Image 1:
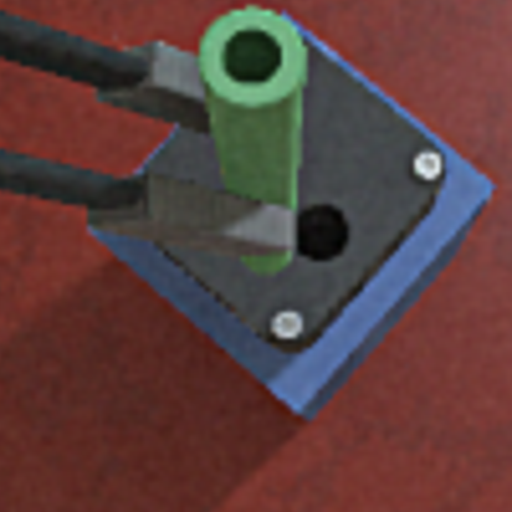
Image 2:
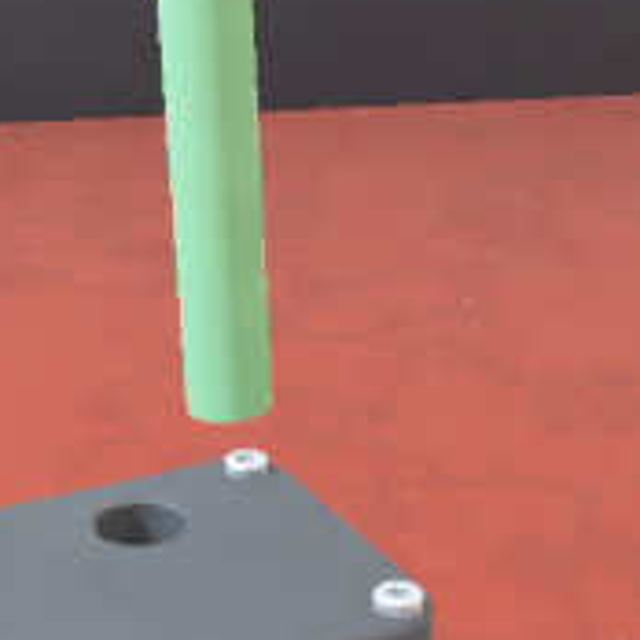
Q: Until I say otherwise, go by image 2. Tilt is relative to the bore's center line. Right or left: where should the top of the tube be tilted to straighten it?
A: right

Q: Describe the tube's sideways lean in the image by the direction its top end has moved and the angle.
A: Left, 3°

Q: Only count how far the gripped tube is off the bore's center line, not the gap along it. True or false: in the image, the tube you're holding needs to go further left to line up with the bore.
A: True

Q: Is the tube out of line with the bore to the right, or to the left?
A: right

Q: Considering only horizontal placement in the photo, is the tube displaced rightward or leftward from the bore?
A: It's displaced rightward.
